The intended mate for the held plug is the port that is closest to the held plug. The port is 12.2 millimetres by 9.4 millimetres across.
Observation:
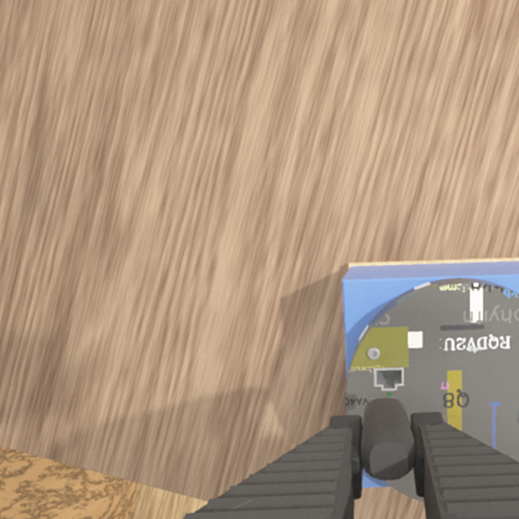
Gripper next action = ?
Swing the held plug's back end 13 degrees away from the camera, pivoting on its tip. Move the held plug 2.9 mm right and 1.3 mm towards the camera. Then guide it straight in.
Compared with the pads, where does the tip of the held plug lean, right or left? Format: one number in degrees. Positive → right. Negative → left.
-1
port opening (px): (388, 377)
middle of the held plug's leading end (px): (383, 405)
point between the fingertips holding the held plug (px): (386, 432)
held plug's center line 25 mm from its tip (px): (385, 427)
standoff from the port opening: 23.9 mm
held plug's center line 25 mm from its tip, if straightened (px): (384, 444)
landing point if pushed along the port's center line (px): (383, 379)
